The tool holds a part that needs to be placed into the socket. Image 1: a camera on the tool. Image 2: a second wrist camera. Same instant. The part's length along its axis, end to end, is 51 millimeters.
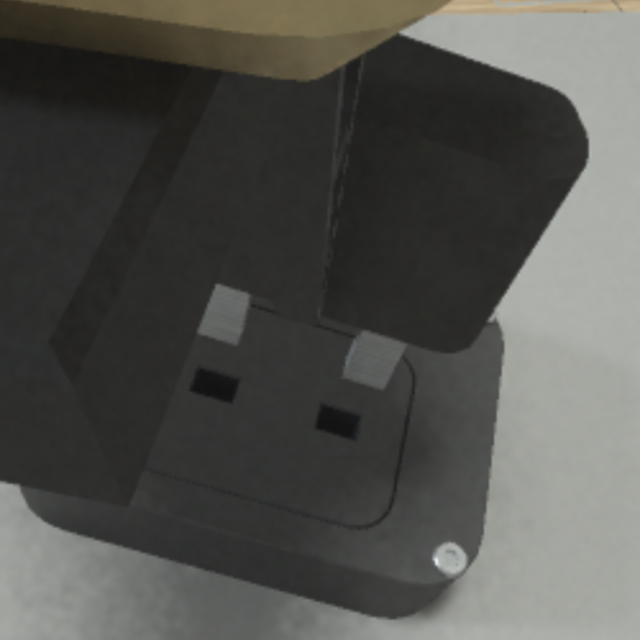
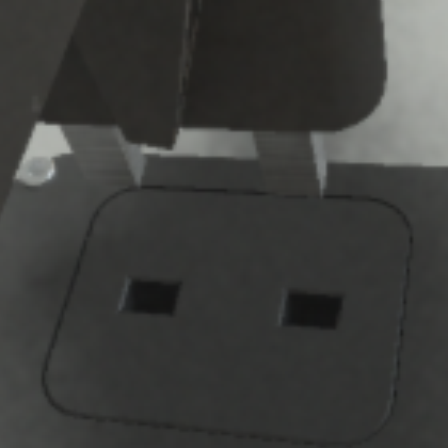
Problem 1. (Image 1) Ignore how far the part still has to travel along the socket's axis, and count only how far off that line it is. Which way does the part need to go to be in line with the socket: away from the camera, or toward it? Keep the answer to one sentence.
It needs to go away from the camera.

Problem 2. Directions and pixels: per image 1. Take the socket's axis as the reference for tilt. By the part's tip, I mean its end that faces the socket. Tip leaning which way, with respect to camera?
Toward the camera.

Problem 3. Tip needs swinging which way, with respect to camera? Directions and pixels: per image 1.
Away from the camera.
